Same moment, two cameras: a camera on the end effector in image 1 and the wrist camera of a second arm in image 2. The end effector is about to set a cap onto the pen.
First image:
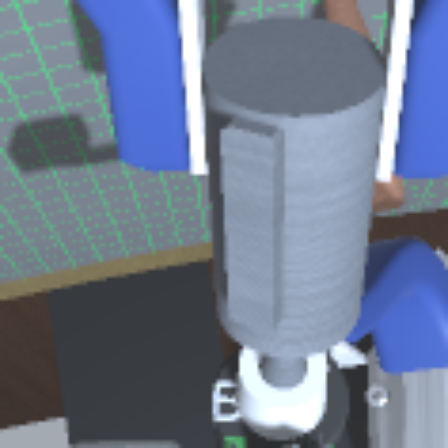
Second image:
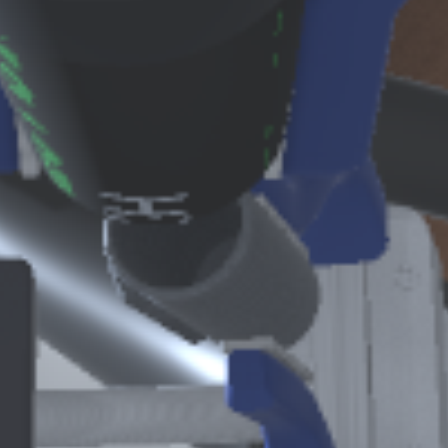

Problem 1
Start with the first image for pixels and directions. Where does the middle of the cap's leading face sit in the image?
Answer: [288, 303]

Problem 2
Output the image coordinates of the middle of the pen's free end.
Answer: [285, 342]

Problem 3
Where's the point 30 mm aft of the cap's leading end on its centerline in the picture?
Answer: [293, 108]

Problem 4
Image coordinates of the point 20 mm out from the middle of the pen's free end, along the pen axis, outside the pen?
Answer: [290, 277]

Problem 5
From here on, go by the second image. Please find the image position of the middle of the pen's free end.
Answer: [169, 187]

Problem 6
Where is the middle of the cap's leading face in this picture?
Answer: [174, 223]

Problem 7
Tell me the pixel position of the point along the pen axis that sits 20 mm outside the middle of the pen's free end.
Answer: [177, 241]

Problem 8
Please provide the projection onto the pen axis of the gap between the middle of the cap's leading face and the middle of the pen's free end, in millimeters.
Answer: 12.6 mm

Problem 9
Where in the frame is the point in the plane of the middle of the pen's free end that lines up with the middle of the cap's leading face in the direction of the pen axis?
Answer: [169, 187]

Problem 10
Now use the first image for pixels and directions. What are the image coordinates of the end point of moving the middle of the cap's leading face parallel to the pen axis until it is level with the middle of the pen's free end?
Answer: [285, 343]

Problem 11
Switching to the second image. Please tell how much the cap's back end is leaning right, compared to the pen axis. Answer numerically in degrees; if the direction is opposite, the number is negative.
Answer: 16.3
